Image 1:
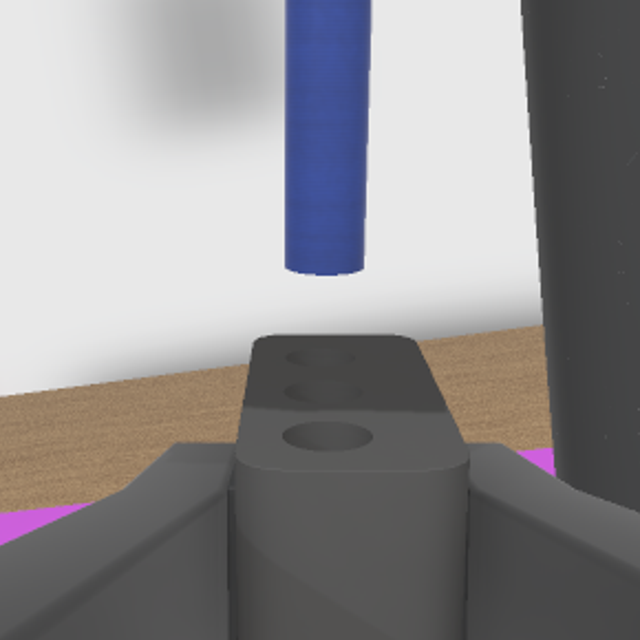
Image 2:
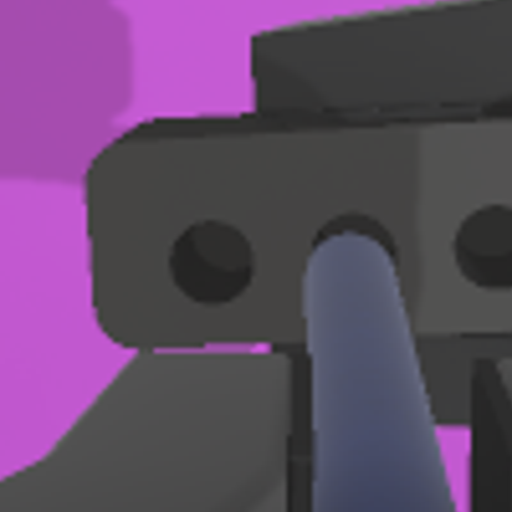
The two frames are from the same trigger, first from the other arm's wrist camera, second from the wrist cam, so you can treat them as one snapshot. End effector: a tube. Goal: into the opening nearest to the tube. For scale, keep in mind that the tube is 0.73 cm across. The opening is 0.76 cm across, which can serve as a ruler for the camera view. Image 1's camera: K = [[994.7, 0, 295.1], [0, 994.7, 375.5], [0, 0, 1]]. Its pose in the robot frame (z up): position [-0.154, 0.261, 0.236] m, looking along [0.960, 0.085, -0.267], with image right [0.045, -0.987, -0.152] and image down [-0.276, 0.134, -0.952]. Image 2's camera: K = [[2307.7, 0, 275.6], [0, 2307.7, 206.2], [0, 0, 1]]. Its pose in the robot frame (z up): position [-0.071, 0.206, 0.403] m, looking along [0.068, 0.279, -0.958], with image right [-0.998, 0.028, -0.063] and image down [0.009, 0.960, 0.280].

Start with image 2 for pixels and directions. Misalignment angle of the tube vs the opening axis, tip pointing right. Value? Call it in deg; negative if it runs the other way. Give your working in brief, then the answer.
Tip at [349, 277]
50 mm back along its center line: [365, 400]
If it were straight, that would be at [321, 408]
The difference has a component of 44.3 px right
At about 16.28 px/mm, that's 44.3 / 16.28 = 2.7 mm
Its tail end leans asin(2.7 / 50) = 3° that way, so its tip points left
Answer: -3
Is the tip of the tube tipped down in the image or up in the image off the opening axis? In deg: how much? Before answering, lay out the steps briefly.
Tip at [349, 277]
50 mm back along its center line: [365, 400]
If it were straight, that would be at [321, 408]
The difference has a component of 8.0 px up in the image
At about 15.96 px/mm, that's 8.0 / 15.96 = 0.5 mm
Its tail end leans asin(0.5 / 50) = 1° that way, so its tip points down in the image
Answer: Down, 1°
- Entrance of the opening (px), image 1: [323, 391]
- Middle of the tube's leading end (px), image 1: [324, 266]
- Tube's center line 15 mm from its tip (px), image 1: [327, 97]
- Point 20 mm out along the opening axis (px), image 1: [325, 178]
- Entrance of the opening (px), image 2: [353, 255]
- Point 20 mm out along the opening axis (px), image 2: [345, 293]
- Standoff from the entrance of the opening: 12.1 mm
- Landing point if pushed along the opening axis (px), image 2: [354, 255]
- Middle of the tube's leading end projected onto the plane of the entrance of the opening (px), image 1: [323, 391]
